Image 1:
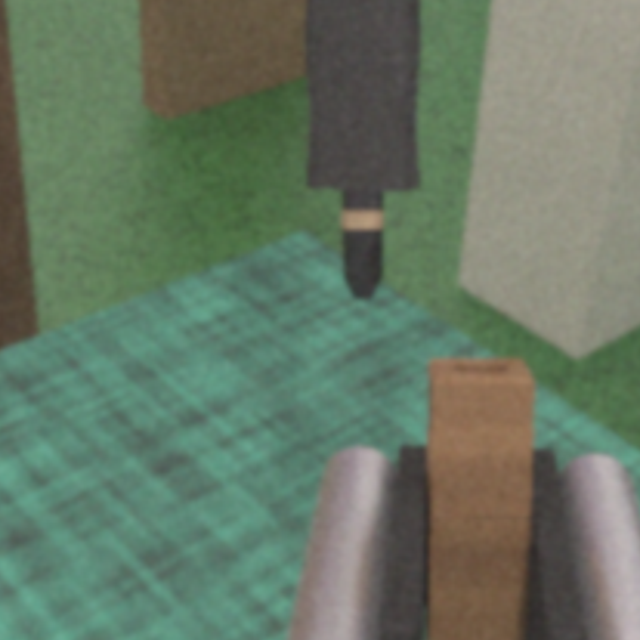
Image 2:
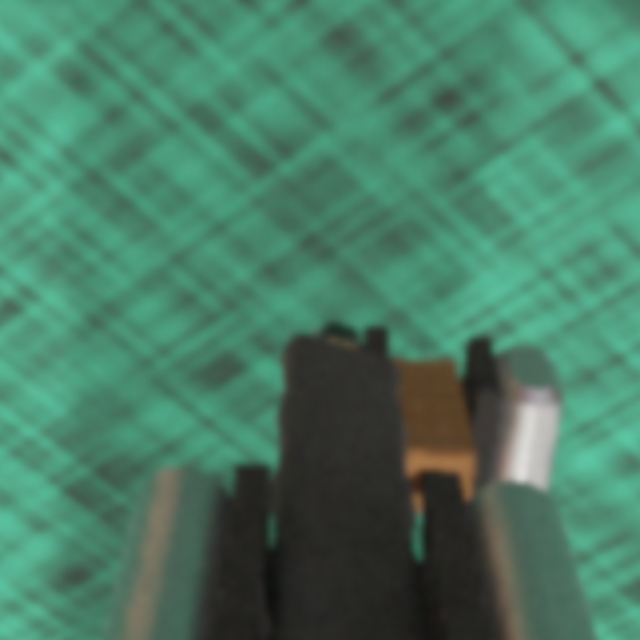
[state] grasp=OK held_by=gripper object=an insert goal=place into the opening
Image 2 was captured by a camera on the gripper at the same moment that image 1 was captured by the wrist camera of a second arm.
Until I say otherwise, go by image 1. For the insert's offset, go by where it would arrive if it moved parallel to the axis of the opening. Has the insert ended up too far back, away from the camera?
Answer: Yes
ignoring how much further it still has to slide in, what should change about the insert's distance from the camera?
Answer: make it closer
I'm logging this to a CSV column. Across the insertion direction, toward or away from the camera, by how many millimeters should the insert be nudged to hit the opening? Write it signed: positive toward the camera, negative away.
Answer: 15.0
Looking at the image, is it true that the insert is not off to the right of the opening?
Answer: Yes
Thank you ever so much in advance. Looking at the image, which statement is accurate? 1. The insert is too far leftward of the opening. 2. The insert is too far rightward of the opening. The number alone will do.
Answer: 1
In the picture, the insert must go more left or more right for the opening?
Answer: More right
